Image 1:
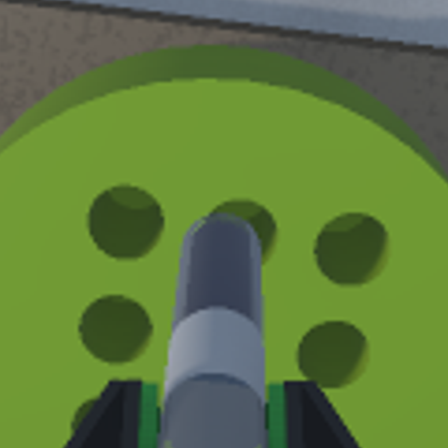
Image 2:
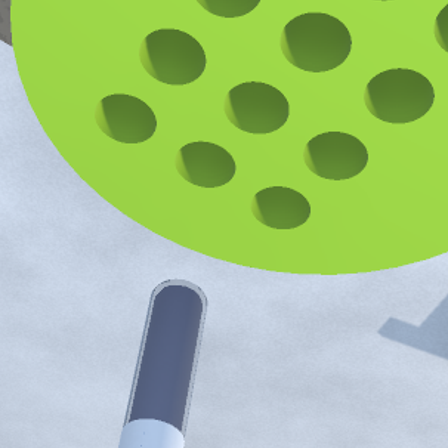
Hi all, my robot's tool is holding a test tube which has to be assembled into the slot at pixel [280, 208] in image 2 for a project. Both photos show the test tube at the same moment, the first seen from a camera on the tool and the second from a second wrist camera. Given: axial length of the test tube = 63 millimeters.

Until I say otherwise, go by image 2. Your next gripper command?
Swing the test tube's back end 3 deg to the far side, pivoting on its tip. Shift the test tube 0.0152 m right. Then guide it straight in.
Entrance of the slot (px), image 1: (125, 223)
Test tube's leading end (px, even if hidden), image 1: (221, 248)
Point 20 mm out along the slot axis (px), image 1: (116, 265)
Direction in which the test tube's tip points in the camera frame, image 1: [0.04, -0.52, 0.85]
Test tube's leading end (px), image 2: (179, 296)
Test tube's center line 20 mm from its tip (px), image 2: (163, 382)
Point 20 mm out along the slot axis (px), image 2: (266, 286)
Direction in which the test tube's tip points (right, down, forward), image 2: [0.16, -0.81, 0.57]
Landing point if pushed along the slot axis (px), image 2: (204, 192)
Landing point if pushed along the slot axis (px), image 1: (220, 194)
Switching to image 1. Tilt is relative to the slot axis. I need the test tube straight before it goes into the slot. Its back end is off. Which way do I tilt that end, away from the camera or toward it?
Toward the camera.
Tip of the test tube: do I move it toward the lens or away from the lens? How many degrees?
Away from the lens, 3°
